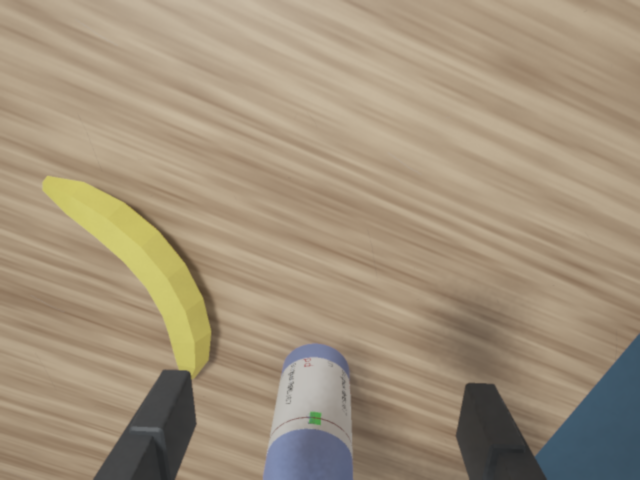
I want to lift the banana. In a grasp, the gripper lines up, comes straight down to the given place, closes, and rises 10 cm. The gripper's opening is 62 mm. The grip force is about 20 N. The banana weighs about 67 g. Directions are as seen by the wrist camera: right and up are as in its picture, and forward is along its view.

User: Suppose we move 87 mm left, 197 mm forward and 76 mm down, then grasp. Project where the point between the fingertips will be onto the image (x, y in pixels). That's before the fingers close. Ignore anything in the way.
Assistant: (197, 404)

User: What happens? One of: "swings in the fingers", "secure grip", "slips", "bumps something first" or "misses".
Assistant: misses
